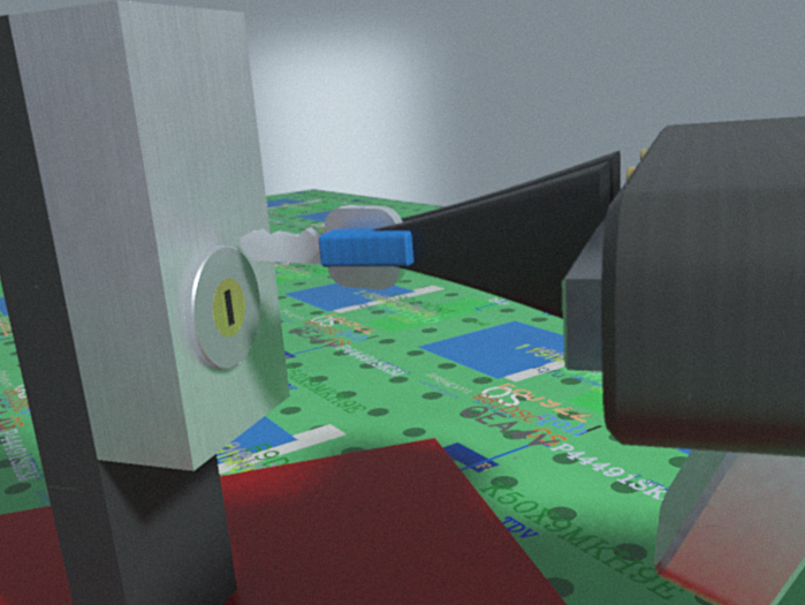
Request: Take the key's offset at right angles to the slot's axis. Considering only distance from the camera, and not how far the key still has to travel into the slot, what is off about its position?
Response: It is too far from the camera
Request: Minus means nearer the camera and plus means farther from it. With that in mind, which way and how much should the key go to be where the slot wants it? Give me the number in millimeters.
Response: -5 mm
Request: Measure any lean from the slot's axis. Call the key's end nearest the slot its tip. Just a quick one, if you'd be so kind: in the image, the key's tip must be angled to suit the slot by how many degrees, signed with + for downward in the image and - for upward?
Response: +3°
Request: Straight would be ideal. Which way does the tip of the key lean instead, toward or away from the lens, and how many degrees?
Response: Away from the lens, 3°
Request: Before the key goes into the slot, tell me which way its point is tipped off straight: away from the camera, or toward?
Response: Away
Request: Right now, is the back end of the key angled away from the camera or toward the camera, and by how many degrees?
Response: Toward the camera, 3 degrees
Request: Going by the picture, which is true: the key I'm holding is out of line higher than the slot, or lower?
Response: higher
